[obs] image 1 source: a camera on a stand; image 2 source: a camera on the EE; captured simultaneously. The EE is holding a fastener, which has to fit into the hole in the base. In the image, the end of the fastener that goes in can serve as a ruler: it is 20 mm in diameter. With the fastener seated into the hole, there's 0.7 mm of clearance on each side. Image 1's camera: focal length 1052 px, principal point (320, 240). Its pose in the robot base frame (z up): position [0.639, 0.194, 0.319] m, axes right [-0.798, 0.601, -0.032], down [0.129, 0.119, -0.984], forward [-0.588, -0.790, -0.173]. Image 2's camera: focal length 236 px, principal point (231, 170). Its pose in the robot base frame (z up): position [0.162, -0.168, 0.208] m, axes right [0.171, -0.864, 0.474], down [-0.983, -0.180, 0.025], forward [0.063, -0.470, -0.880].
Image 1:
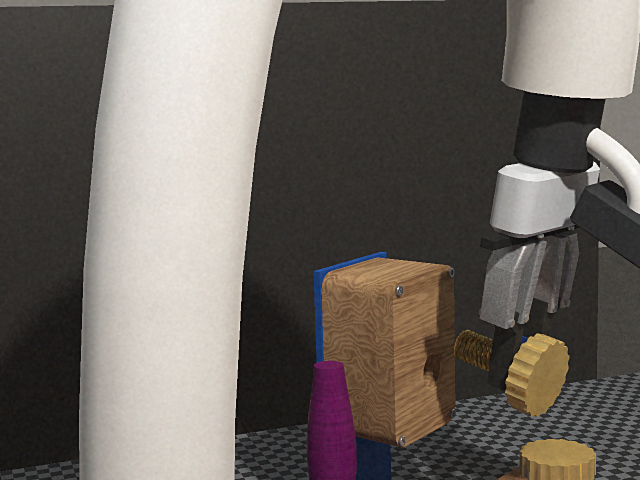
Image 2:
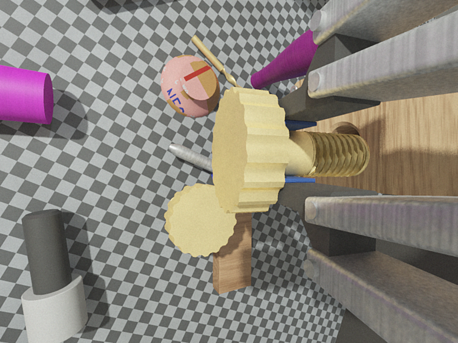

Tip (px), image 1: (462, 343)
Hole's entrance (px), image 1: (433, 370)
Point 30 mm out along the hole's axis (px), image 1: (475, 378)
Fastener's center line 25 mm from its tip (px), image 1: (495, 357)
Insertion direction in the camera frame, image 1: [-0.79, -0.08, 0.61]
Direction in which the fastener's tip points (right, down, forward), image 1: [-0.73, -0.28, 0.63]
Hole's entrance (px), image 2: (341, 144)
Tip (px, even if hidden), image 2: (353, 155)
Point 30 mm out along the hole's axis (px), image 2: (302, 145)
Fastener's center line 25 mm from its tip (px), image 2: (307, 154)
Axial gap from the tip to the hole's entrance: 17.5 mm
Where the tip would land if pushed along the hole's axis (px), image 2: (375, 153)
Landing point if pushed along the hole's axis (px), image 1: (438, 339)
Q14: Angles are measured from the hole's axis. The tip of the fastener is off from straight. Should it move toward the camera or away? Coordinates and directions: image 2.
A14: away
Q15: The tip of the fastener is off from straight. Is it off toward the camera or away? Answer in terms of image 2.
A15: toward
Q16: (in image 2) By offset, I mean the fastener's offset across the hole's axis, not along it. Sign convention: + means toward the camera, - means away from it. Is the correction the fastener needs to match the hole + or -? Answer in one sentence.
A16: The correction is -.
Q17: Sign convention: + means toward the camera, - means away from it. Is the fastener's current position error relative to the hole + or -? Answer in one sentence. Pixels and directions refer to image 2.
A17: The error is +.
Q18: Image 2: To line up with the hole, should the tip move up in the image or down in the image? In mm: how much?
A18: 6.3 mm up
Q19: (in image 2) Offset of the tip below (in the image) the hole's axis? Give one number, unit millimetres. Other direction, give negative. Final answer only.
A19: 6.3
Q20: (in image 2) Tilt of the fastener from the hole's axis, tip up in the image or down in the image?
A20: Down
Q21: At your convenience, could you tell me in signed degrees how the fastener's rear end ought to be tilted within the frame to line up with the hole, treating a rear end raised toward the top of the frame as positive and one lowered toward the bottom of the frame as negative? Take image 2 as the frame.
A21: -5°
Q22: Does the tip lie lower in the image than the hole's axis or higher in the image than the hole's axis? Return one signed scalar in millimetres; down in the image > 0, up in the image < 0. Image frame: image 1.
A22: -20.0
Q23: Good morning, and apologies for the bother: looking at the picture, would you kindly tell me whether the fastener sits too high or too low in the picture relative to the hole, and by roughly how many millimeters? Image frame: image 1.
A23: Too high, by 20.0 mm
